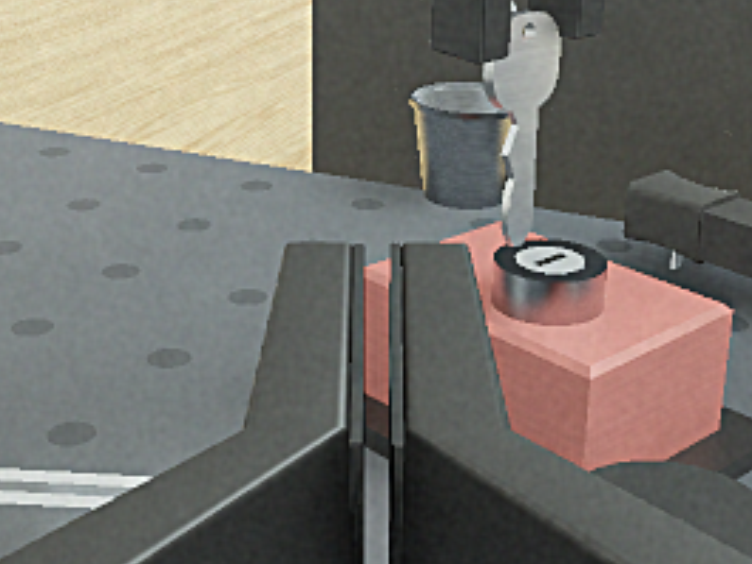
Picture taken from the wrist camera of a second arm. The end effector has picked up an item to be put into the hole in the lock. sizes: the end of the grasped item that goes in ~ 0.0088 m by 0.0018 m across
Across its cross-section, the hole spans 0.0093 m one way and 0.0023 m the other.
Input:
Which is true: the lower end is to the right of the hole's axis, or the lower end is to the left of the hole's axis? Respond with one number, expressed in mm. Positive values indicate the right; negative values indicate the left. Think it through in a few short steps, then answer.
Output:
Lower end at (514, 244), hole at (550, 259)
Gap along the axis ≈ 6.4 mm
Pushed straight in, it lands at (512, 273)
Its miss has a component of 36.6 px to the left
Scale that way ≈ 4.77 px/mm
Offset = 36.6 / 4.77 = 7.7 mm
Answer: -7.7
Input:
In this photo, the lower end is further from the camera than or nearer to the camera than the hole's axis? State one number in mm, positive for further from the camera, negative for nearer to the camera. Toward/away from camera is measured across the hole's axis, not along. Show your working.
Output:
Lower end at (514, 244), hole at (550, 259)
Gap along the axis ≈ 6.4 mm
Pushed straight in, it lands at (512, 273)
Its miss has a component of 15.9 px nearer to the camera
Scale that way ≈ 1.81 px/mm
Offset = 15.9 / 1.81 = 8.8 mm
Answer: -8.8
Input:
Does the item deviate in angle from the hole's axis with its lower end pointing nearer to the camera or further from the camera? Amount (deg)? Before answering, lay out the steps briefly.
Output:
If it were straight, the item would be seen about 68° from end-on
It's seen about 72° from end-on
Its top leans 72 - 68 = 4° further from the camera, so its lower end points nearer to the camera
Answer: 4 degrees nearer
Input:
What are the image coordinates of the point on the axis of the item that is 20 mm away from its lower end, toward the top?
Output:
(518, 151)
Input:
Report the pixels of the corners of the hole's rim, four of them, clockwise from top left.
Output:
(531, 263), (560, 252), (568, 256), (540, 266)
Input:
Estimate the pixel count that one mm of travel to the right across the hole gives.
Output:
4.7
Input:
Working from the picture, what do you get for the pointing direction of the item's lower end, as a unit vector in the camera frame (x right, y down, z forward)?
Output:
[-0.01, 0.96, 0.28]
